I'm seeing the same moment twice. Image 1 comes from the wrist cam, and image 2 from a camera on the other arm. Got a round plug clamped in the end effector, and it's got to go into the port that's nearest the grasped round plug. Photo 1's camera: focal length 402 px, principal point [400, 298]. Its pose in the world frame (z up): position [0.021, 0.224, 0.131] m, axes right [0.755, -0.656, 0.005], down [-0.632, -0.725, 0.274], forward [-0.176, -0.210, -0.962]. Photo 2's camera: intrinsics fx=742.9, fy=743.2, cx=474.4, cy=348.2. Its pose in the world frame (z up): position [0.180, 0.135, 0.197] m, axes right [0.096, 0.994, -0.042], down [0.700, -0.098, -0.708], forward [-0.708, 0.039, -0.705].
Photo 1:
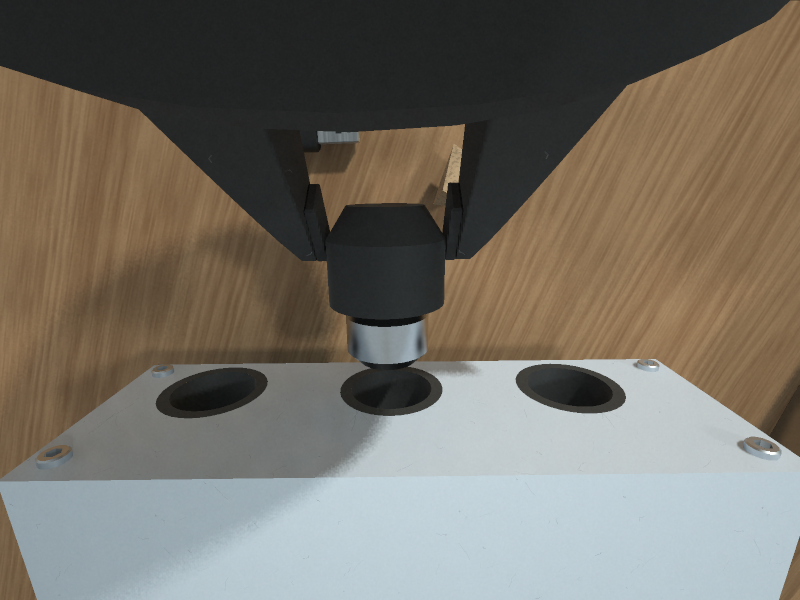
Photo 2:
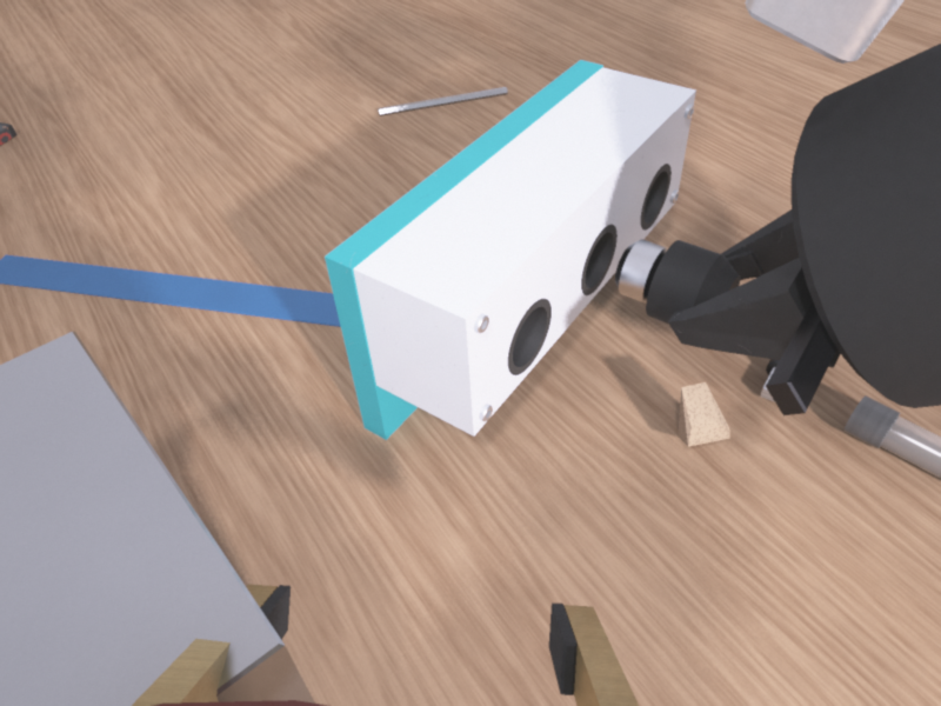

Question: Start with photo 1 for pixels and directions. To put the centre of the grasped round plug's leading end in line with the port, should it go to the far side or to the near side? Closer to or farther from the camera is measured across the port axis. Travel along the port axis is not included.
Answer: Far side
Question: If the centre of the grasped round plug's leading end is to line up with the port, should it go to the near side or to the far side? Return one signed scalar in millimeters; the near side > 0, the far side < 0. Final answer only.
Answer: -1.6
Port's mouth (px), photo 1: [391, 387]
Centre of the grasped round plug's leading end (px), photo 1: [388, 357]
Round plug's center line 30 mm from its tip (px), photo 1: [385, 229]
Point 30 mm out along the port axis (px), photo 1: [389, 268]
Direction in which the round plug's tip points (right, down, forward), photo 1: [0.01, 0.96, 0.27]
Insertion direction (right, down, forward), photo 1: [0.01, 0.96, 0.27]
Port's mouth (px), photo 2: [599, 260]
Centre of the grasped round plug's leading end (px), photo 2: [624, 264]
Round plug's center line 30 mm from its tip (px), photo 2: [712, 296]
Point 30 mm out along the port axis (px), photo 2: [684, 291]
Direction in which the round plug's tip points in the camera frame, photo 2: [-0.82, -0.38, 0.43]
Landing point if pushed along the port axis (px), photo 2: [600, 255]
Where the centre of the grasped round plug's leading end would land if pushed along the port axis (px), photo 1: [388, 391]
